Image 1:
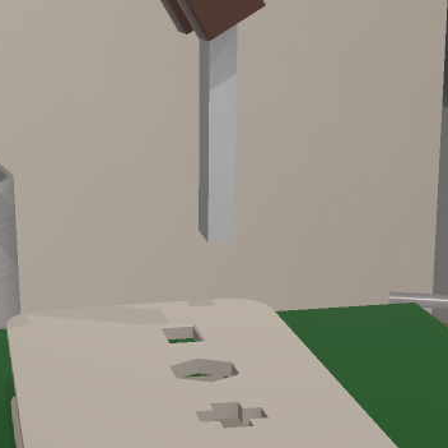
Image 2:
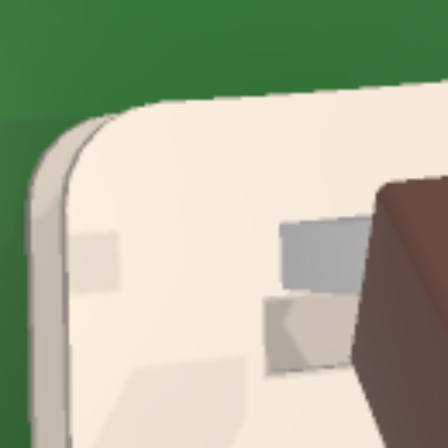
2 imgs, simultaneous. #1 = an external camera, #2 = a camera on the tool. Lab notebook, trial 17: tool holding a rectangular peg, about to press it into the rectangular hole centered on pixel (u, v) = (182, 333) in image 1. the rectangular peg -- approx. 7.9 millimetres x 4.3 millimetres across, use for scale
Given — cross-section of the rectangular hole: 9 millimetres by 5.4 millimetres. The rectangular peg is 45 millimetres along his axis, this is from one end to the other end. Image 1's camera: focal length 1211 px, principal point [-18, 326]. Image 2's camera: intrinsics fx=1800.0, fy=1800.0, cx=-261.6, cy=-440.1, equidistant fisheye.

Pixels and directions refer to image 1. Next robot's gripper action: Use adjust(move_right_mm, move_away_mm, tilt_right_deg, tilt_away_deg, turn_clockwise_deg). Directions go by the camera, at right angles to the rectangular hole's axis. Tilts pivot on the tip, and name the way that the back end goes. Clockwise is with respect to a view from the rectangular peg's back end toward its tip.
adjust(-5.7, -5.3, -1, 2, 0)
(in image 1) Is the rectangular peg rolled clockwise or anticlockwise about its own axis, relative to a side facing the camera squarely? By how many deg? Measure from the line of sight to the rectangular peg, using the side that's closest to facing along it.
12 deg anticlockwise
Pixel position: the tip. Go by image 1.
[216, 235]
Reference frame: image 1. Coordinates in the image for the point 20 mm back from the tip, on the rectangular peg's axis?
[217, 114]
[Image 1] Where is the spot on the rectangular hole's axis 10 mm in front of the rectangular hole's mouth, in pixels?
[181, 274]
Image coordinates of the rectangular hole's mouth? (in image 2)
[326, 332]
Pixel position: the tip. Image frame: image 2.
[338, 250]
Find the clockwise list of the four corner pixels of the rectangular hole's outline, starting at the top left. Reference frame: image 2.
[266, 302], [383, 290], [385, 362], [268, 375]
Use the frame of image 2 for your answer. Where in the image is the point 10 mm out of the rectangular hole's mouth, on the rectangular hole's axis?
[375, 340]
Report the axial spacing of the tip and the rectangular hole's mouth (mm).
15.1
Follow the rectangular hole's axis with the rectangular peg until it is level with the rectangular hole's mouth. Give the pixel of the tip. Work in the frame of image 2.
[268, 248]
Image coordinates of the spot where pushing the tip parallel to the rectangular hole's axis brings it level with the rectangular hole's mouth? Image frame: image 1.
[216, 323]
